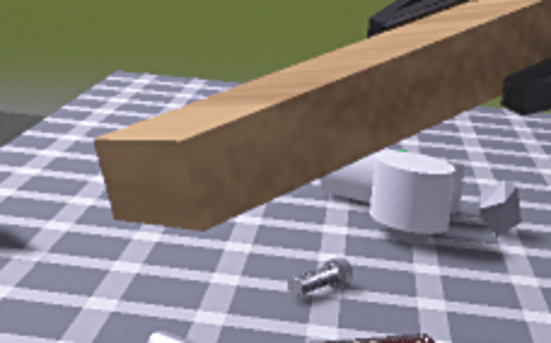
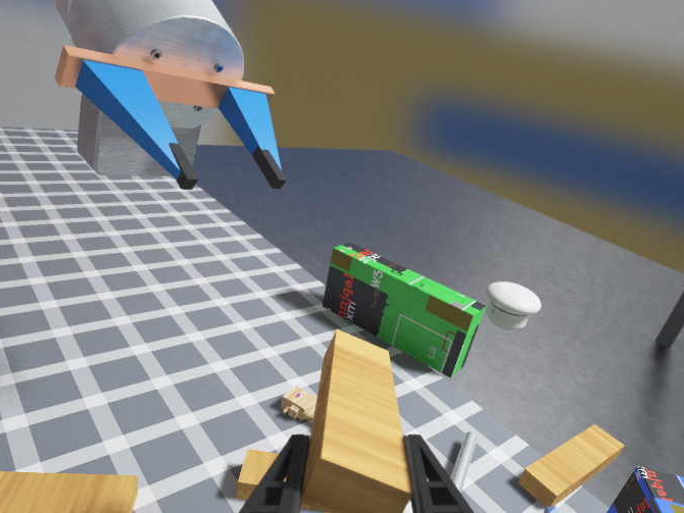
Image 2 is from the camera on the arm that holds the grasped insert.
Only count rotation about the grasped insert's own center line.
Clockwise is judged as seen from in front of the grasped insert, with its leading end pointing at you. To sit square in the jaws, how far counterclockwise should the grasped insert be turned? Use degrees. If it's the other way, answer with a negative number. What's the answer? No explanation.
-24
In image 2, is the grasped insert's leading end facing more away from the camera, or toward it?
Away
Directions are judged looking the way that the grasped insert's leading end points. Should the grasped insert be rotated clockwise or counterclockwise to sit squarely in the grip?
Counterclockwise
